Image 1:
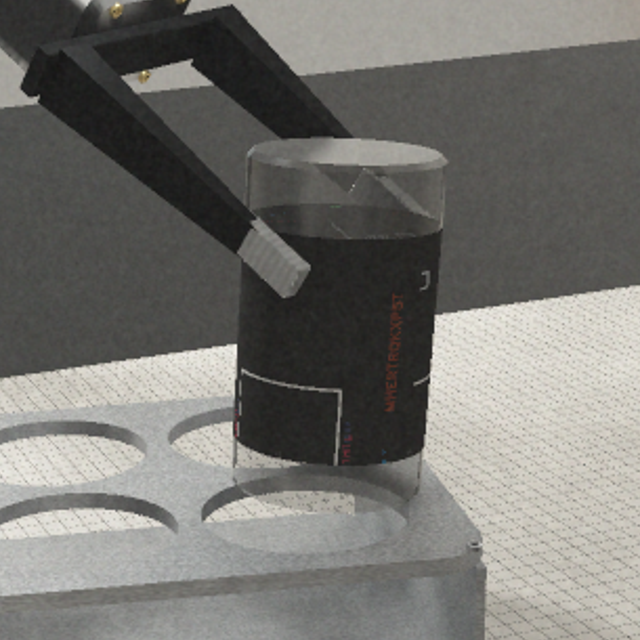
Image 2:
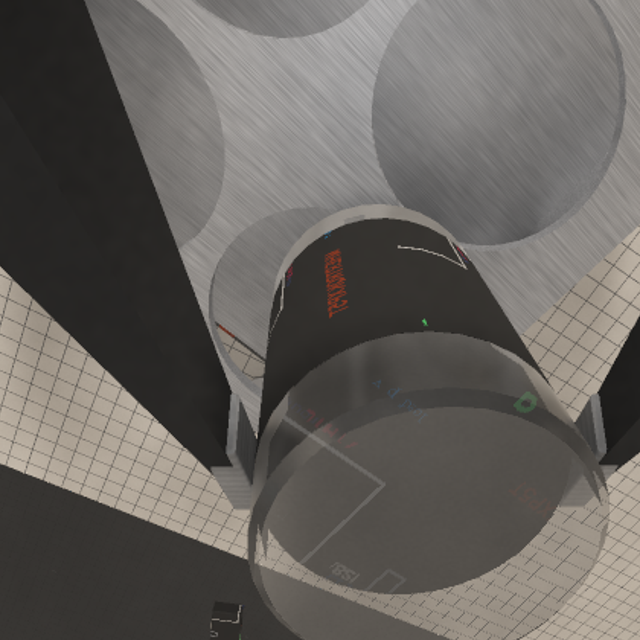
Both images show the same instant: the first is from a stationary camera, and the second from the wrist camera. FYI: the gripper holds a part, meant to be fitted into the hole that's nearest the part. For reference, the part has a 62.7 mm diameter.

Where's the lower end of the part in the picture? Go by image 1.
(325, 484)
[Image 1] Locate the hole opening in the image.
(304, 512)
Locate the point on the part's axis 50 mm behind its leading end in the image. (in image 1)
(334, 338)
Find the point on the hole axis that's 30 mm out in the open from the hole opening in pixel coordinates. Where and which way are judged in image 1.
(303, 425)
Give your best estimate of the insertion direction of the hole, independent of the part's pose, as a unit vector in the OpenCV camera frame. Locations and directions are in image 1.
[0.05, 0.93, 0.36]
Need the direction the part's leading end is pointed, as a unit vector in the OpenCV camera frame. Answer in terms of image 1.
[-0.02, 0.95, 0.31]
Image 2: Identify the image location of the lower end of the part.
(377, 311)
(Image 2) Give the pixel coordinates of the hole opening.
(319, 322)
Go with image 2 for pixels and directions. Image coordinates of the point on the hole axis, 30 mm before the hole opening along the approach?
(311, 363)
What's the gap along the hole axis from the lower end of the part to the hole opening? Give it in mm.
2.8 mm
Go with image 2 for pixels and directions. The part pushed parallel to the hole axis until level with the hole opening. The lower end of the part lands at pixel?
(377, 308)
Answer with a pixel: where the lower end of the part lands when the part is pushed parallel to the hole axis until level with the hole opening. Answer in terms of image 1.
(325, 492)
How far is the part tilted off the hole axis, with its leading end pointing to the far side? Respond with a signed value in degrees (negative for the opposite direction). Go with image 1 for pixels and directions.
-4
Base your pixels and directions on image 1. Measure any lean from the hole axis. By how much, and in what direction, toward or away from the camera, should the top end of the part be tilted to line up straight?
4° toward the camera
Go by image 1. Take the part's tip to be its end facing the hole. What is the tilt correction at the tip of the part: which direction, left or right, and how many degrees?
Right, 4°
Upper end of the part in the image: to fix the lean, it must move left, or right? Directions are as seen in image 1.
left
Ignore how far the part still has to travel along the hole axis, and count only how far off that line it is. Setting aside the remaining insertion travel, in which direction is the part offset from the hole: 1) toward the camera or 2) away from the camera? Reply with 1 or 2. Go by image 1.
2
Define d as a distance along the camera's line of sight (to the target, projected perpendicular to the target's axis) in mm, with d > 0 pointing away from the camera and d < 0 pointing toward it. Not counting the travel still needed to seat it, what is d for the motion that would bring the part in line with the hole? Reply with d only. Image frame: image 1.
-17.3
